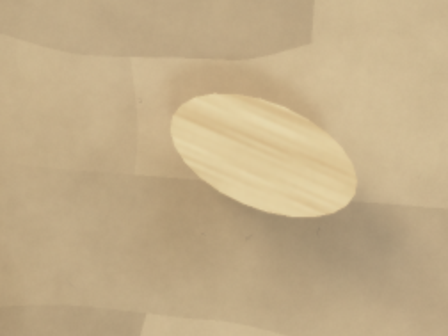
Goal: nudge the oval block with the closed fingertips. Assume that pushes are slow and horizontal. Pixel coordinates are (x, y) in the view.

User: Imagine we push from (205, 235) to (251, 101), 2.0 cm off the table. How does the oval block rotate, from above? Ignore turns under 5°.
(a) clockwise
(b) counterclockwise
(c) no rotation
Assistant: a
